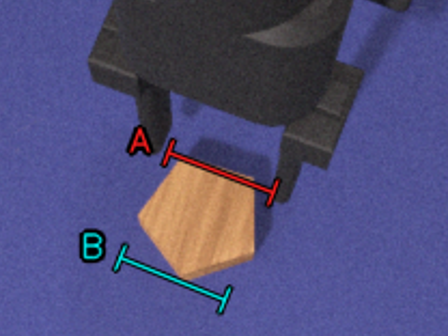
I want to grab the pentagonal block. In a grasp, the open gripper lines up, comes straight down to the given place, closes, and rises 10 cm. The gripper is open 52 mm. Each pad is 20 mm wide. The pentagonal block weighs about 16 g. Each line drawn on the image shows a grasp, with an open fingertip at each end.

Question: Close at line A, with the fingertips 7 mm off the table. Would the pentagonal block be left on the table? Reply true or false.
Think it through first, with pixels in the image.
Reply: Open fingertips: [168, 152] and [273, 192]
Way in: clear.
The fingers overlap it by 6 mm from their tips.
Width at the pads: 37 mm
Once gripped, the pads press on it about 20° from head-on.
Weight: about 16 g
Center of mass: [202, 219], 20 mm horizontally from the middle of where it's gripped
The pads can hold that.
Answer: false
